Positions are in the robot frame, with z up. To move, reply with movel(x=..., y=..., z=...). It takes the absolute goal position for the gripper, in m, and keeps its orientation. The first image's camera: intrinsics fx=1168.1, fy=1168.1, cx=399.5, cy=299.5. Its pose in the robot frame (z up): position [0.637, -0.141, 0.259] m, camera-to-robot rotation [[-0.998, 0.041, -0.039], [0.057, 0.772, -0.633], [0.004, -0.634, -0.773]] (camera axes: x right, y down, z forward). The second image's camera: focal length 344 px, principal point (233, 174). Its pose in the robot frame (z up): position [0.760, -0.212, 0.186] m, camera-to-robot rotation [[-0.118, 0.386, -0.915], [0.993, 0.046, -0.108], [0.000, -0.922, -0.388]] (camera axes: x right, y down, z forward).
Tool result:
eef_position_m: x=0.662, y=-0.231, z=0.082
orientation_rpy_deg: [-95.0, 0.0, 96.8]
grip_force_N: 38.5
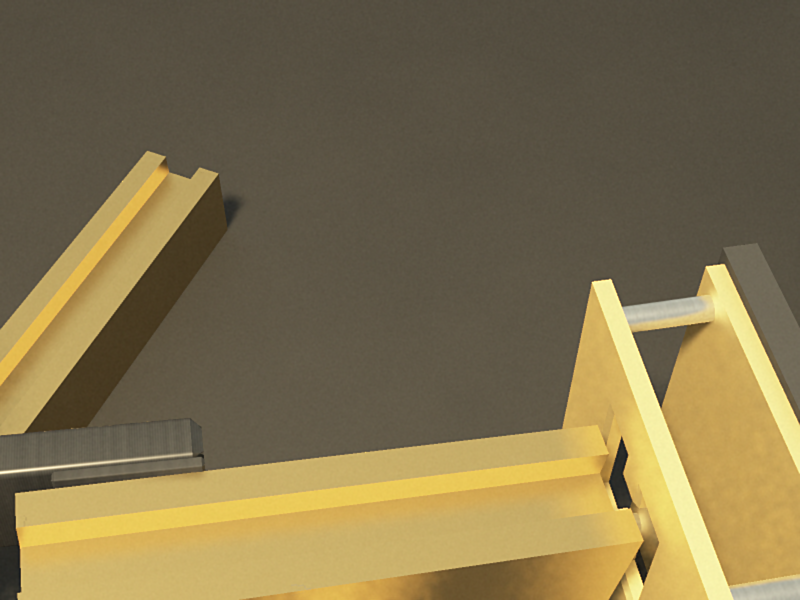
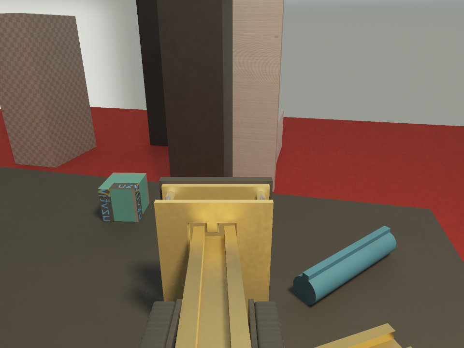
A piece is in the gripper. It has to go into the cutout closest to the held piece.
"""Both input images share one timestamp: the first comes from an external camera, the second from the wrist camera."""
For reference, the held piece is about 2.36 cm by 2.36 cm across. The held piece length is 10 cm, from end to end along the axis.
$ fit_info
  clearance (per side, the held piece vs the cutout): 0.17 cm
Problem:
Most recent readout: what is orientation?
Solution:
[-95.0, 0.0, 96.8]

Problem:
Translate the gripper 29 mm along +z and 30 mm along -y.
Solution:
movel(x=0.662, y=-0.261, z=0.111)
